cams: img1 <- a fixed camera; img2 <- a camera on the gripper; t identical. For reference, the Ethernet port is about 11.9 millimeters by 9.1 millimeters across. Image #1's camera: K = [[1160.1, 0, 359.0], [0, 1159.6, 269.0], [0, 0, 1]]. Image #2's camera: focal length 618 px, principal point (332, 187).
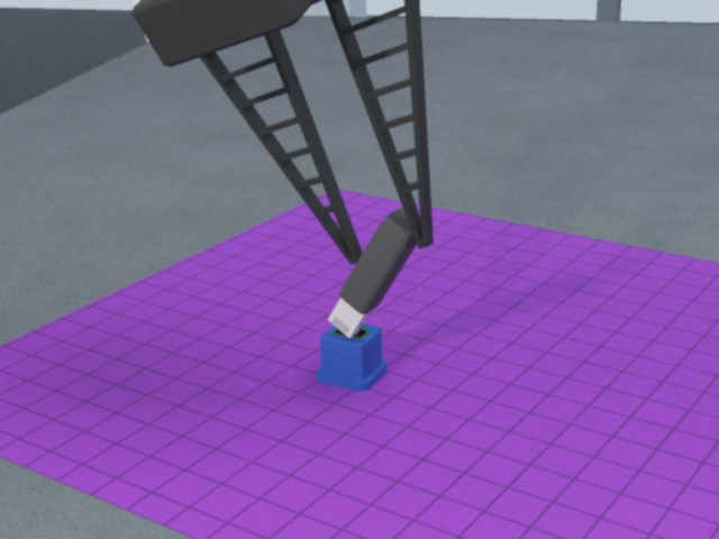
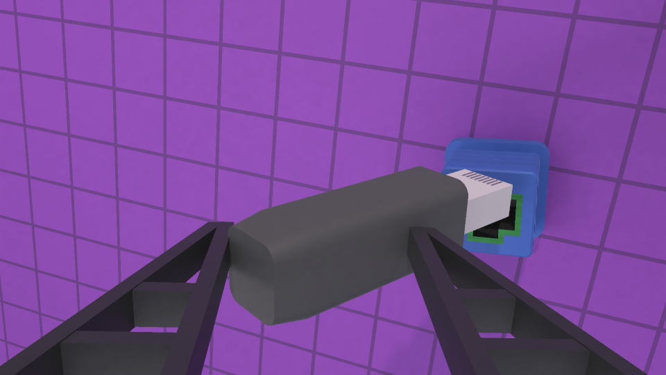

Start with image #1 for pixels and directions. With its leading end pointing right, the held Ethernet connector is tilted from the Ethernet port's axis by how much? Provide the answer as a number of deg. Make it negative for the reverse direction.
-26

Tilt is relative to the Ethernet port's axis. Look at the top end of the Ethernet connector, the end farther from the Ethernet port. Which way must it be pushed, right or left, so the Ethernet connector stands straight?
Left

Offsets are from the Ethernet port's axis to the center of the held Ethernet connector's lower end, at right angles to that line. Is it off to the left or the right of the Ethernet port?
left

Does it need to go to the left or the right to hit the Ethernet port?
right

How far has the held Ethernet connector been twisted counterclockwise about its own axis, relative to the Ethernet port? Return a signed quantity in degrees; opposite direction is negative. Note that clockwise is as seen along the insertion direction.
-4

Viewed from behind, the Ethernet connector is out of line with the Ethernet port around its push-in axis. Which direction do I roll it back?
Counterclockwise

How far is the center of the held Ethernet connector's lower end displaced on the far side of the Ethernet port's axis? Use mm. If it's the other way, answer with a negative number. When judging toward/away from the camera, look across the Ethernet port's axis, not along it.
-5

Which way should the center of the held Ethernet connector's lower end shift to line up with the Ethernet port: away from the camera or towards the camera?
away

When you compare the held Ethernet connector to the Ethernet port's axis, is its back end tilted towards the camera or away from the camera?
towards
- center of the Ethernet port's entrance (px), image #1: (351, 331)
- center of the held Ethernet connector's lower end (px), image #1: (342, 326)
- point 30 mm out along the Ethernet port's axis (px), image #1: (349, 263)
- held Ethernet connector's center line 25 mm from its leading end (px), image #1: (369, 281)
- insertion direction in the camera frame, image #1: [0.02, 0.93, 0.38]
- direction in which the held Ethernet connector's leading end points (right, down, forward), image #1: [-0.43, 0.72, 0.55]
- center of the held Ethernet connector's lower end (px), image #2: (486, 191)
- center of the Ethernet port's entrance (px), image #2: (486, 212)
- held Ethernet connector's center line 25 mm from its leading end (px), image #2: (400, 222)
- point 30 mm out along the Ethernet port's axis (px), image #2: (466, 272)
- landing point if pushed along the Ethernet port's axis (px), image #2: (489, 184)
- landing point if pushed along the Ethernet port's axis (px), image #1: (343, 338)
